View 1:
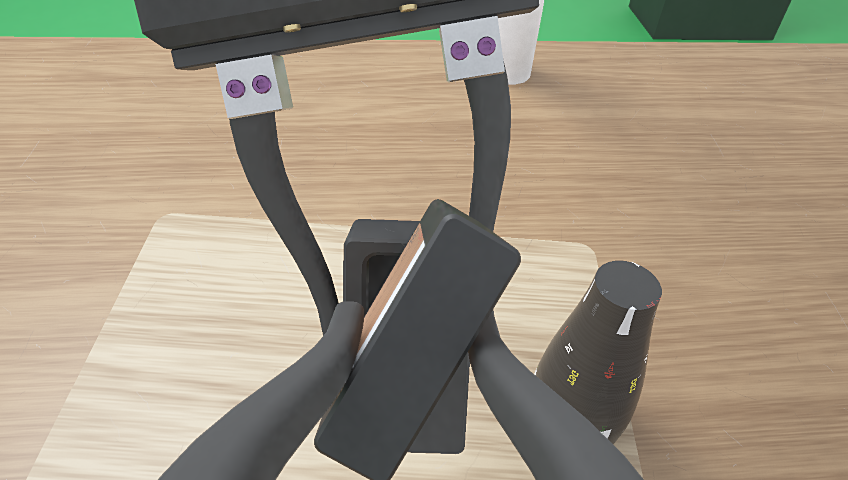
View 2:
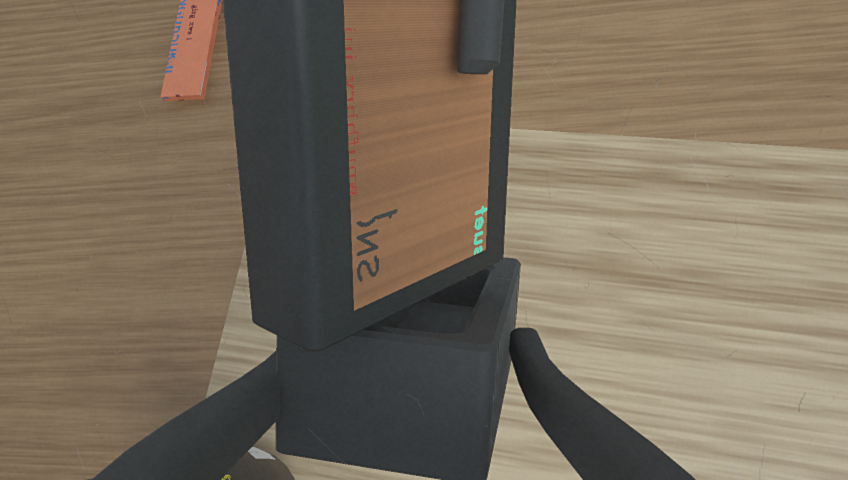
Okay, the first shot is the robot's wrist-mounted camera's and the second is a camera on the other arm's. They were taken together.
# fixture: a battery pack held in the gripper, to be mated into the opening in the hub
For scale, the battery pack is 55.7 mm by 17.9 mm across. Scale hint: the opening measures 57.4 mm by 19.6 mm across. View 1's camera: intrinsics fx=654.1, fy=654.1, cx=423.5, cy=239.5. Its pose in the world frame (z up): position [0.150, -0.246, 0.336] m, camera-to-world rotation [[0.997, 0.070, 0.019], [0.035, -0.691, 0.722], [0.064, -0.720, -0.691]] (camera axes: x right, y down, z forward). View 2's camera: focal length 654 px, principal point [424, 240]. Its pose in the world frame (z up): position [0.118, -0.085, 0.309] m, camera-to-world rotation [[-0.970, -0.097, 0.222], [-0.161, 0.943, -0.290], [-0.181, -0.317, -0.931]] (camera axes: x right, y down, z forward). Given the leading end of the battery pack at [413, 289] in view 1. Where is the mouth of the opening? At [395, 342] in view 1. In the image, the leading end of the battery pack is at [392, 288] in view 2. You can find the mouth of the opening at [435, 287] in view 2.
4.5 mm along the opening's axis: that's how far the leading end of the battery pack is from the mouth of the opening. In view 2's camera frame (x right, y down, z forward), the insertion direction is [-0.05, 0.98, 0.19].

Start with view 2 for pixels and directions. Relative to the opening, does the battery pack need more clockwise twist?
No.
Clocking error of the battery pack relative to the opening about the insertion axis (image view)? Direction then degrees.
CW 28.2 deg
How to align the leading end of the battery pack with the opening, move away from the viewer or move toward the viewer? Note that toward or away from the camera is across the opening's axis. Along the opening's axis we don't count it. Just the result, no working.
Away
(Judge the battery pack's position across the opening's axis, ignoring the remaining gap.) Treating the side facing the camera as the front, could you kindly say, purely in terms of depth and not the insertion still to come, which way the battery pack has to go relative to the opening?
Toward the back
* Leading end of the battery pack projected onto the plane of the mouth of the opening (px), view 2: [391, 310]
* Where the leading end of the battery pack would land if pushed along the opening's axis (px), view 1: [414, 284]
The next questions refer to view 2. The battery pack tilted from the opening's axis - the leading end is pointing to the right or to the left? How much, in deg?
2.7 degrees right
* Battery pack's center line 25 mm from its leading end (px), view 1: [414, 305]
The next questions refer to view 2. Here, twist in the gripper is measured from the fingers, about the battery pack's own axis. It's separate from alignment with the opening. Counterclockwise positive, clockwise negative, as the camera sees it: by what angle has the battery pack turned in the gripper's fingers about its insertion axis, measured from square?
-28.1°
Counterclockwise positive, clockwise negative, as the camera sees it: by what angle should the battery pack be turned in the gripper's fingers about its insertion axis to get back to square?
28.1°
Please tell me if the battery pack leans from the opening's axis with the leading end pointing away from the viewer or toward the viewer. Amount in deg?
8.7 degrees away
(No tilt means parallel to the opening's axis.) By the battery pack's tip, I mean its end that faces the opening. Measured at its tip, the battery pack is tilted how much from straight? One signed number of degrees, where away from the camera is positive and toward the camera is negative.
+8.7°
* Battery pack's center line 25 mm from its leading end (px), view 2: [390, 164]
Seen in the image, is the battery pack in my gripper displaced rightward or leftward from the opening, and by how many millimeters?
Leftward, 9.2 mm
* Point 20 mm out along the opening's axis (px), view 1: [392, 371]
